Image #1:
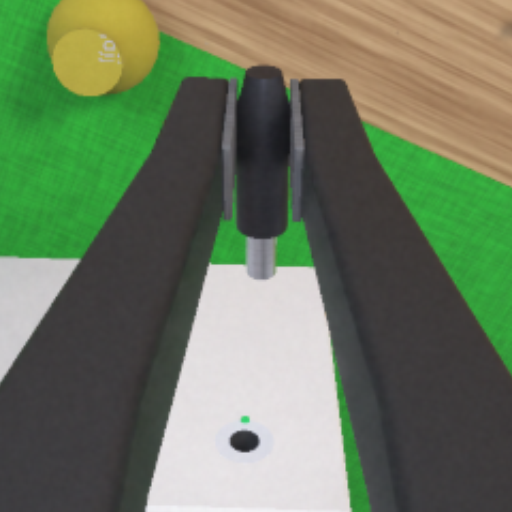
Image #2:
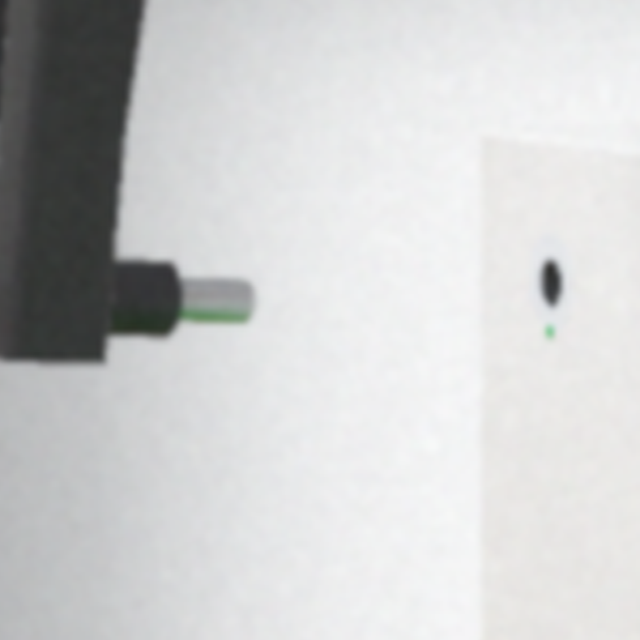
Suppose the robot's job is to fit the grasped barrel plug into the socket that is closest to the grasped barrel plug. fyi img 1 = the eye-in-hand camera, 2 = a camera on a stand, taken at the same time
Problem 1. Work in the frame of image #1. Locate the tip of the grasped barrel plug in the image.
[261, 274]

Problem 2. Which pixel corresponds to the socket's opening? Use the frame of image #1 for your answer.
[244, 441]

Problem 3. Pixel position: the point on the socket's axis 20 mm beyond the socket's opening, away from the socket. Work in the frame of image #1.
[247, 361]

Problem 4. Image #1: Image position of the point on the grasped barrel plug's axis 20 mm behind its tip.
[262, 181]

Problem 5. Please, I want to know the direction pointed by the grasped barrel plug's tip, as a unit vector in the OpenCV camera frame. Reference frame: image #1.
[-0.01, 0.89, 0.46]

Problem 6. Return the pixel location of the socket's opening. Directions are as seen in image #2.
[551, 282]

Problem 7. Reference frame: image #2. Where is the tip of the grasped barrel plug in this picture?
[250, 301]

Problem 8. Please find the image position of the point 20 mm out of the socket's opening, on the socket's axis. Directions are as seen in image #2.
[404, 289]

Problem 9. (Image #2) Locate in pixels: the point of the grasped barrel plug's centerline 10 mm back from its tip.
[174, 299]

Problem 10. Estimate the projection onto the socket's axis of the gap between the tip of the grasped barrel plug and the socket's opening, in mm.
39.3 mm

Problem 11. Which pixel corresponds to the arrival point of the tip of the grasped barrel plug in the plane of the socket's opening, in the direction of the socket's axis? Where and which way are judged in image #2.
[543, 289]

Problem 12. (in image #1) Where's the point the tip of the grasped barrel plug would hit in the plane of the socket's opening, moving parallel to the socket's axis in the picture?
[254, 438]

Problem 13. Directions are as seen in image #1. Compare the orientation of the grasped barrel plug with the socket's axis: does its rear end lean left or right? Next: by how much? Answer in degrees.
left, 1°

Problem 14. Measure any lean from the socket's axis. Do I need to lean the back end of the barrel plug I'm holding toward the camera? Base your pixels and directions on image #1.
No.

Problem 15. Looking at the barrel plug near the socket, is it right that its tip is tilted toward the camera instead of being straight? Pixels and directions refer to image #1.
No

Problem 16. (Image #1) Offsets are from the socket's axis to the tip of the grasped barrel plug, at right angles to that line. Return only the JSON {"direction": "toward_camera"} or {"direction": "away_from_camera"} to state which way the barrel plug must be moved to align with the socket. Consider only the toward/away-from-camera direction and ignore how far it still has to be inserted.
{"direction": "toward_camera"}

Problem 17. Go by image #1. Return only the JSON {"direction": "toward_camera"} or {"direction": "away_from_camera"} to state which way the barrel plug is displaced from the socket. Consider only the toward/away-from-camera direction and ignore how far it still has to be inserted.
{"direction": "away_from_camera"}

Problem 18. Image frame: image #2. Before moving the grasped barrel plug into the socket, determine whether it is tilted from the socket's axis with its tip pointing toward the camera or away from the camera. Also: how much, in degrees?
away, 2°
